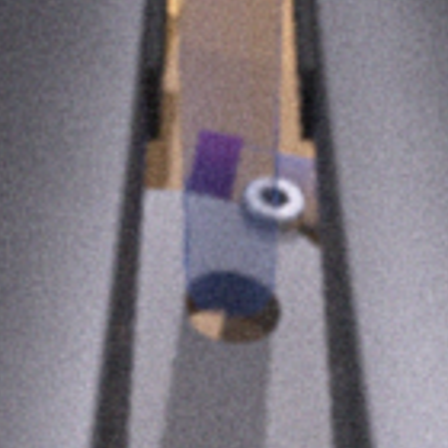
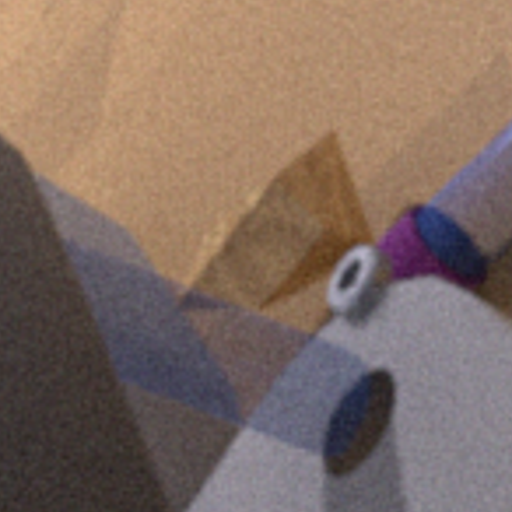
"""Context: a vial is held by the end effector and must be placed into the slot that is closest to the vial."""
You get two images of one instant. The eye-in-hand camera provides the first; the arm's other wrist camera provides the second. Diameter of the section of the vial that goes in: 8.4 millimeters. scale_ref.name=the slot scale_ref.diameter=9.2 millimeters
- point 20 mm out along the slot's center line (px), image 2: [151, 292]
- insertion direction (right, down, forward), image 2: [0.83, 0.54, 0.15]
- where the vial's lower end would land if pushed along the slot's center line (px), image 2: [353, 412]
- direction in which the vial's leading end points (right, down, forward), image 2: [0.91, 0.39, 0.15]
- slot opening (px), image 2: [358, 421]
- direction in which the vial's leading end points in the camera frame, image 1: [0.00, 0.83, 0.56]
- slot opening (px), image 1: [232, 306]
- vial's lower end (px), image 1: [230, 287]
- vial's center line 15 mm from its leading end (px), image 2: [176, 340]
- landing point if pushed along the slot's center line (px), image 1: [228, 293]
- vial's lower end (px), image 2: [345, 407]
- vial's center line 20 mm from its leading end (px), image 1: [230, 121]

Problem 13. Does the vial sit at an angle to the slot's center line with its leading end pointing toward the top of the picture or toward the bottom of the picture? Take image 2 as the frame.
up

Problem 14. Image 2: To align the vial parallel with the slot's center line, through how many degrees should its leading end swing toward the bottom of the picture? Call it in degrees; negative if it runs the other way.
10
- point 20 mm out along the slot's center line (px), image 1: [271, 134]

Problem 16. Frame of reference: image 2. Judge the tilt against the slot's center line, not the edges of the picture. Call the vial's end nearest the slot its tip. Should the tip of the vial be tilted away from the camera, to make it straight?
Yes
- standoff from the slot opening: 0.8 mm

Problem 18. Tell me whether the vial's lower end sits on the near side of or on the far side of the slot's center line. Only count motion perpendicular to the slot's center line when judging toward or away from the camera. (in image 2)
far side

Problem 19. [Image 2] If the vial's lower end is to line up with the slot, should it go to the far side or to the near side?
near side

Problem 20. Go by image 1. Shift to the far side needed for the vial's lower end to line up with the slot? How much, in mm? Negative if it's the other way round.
-1.5

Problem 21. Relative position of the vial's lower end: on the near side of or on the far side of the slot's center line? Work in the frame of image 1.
far side
